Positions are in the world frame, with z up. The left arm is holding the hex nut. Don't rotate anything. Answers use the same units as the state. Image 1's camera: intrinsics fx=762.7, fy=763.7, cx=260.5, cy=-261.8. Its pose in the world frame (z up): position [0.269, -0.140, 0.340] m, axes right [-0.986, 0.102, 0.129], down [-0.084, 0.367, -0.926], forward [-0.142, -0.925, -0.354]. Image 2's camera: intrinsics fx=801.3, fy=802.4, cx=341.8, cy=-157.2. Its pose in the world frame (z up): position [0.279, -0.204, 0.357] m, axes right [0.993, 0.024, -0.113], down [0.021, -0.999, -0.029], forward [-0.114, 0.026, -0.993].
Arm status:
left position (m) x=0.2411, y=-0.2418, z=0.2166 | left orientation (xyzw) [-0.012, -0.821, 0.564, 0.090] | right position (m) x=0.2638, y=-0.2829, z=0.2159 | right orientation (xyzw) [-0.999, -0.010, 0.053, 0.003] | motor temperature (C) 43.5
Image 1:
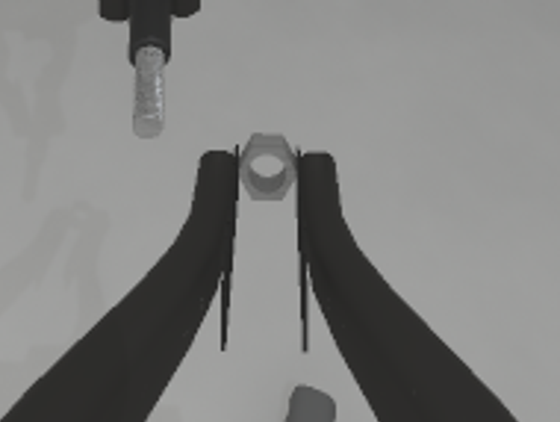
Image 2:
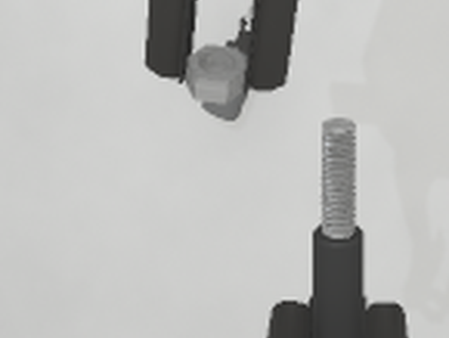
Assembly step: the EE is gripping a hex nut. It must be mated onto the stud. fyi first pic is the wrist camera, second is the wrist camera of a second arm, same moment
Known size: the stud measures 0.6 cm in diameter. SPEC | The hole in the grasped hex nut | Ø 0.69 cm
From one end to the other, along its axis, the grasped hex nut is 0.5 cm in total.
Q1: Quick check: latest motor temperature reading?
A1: 43.5 C
